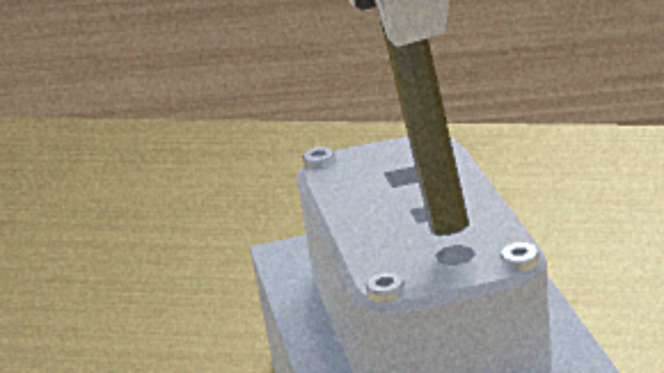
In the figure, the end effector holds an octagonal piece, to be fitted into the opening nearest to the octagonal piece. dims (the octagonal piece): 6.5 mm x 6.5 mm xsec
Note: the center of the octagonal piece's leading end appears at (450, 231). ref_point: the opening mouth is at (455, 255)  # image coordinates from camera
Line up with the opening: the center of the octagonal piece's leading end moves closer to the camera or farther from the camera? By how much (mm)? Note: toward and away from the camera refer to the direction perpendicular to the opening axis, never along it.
closer, 1.4 mm

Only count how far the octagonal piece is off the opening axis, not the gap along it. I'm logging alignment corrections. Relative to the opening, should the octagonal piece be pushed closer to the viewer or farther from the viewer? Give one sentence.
It should be pushed closer to the viewer.

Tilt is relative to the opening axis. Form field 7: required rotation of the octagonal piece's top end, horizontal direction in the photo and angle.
Right, 7.3°

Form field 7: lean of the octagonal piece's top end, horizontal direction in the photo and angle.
Left, 7.3°

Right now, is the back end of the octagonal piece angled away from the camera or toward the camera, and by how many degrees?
Away from the camera, 15.2 degrees

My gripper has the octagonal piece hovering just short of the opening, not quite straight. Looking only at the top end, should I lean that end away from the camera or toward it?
Toward the camera.
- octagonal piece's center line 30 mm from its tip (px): (411, 58)
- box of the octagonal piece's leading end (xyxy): [433, 225, 467, 236]
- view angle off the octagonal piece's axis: 76.5°
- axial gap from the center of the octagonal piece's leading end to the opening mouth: 4.0 mm
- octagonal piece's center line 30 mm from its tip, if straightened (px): (435, 66)
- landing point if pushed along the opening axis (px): (452, 251)
